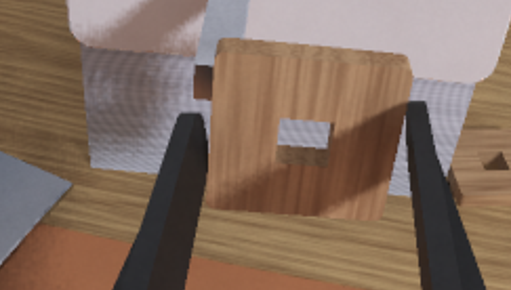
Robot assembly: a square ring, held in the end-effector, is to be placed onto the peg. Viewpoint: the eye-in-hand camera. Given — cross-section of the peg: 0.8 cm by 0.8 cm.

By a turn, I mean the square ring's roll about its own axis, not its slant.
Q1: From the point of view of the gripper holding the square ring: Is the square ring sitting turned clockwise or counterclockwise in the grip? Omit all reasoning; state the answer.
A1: clockwise

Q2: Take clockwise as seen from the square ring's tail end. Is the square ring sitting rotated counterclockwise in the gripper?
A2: no

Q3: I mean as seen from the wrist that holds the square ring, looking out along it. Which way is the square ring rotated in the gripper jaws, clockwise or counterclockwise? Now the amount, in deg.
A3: 11 degrees clockwise
